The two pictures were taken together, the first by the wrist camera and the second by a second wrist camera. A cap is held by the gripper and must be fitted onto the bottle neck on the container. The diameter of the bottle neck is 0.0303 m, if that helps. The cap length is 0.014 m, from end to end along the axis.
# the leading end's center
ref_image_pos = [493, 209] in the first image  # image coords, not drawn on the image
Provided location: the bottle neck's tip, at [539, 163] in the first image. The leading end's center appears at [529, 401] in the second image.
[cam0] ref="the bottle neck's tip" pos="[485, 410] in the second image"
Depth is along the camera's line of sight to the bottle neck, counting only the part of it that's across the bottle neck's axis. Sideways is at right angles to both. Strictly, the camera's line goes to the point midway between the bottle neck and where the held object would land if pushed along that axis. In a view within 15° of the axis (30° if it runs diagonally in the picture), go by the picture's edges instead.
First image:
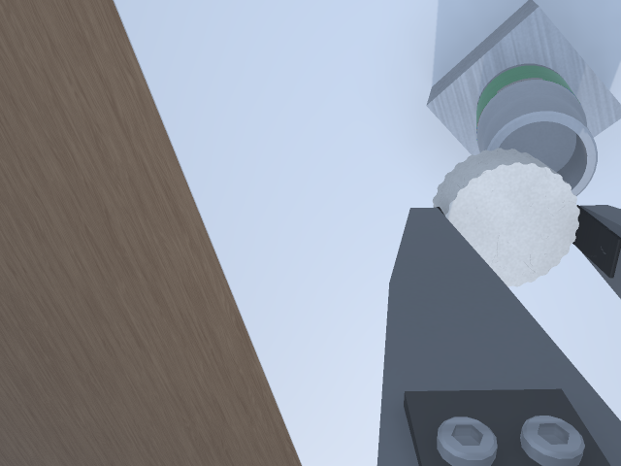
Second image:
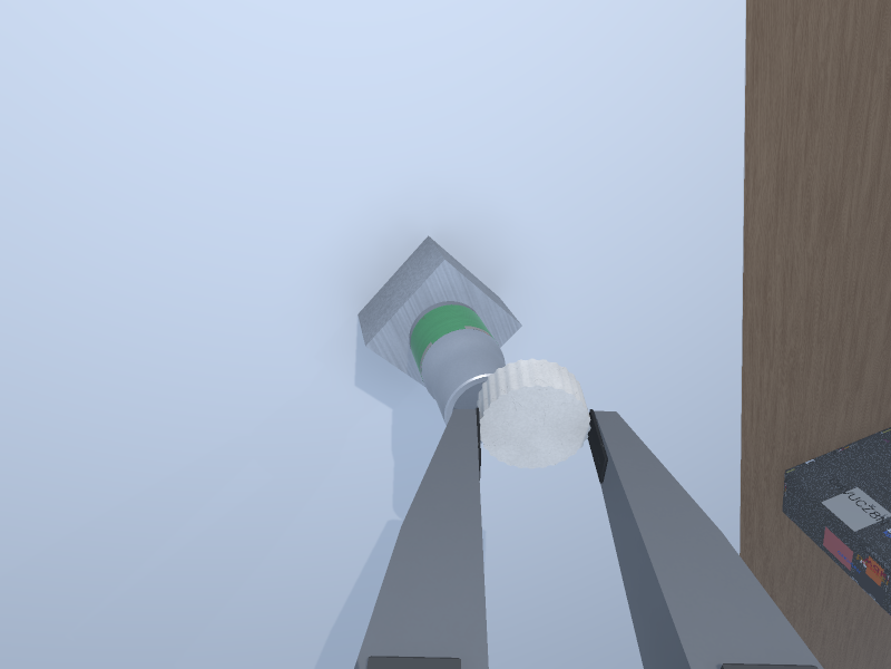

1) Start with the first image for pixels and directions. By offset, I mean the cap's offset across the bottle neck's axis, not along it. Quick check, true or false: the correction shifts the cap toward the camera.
True
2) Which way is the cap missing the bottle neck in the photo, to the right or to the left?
It's missing it to the left.
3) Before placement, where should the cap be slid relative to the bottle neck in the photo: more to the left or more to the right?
It should be slid more to the right.
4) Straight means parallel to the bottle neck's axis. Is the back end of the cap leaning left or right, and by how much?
Right, 16°
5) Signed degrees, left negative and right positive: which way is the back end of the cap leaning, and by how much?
+16°
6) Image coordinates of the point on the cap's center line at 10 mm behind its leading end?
[505, 223]
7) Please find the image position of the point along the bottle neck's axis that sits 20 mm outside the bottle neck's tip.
[547, 191]
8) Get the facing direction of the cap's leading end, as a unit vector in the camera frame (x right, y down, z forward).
[-0.01, -0.40, 0.92]
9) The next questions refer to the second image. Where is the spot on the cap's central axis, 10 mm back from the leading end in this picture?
[533, 421]
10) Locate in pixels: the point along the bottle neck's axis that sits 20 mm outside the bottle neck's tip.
[503, 445]
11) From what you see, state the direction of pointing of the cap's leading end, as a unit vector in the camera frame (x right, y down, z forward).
[0.02, -0.54, 0.84]
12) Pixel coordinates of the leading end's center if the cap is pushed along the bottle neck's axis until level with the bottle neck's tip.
[517, 382]
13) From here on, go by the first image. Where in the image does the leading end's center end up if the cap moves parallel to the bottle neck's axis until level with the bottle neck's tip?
[492, 192]
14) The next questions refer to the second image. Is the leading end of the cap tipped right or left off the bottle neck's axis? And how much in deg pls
16° right
